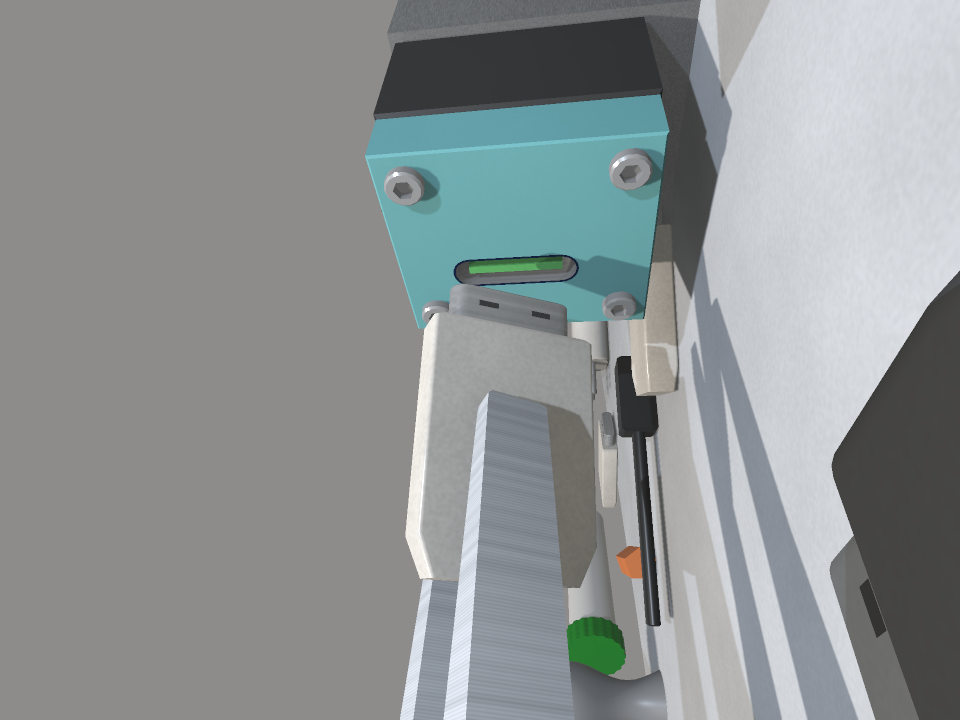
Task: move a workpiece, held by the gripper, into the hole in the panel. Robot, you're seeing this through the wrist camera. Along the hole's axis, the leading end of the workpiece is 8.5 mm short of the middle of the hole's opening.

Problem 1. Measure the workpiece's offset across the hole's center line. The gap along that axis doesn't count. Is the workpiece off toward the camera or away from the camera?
toward the camera
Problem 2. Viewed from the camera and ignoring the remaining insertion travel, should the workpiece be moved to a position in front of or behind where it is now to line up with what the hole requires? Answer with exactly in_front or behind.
behind
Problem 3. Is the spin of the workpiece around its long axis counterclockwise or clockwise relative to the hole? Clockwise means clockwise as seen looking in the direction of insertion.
Clockwise
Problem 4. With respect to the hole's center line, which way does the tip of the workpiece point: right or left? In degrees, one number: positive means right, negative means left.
0
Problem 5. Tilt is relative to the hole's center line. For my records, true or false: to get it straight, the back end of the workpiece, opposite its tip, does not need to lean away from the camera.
True
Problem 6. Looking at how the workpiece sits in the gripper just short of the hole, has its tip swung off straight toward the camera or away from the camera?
Its tip has swung 15° toward the camera.
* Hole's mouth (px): (515, 270)
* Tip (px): (510, 300)
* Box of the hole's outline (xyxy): [455, 256, 575, 284]
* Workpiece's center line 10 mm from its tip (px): (508, 350)
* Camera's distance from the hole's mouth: 11.6 cm
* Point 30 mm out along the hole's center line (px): (511, 400)
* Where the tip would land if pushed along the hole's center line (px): (511, 267)
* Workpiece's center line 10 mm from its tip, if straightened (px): (508, 342)
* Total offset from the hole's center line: 1.1 mm
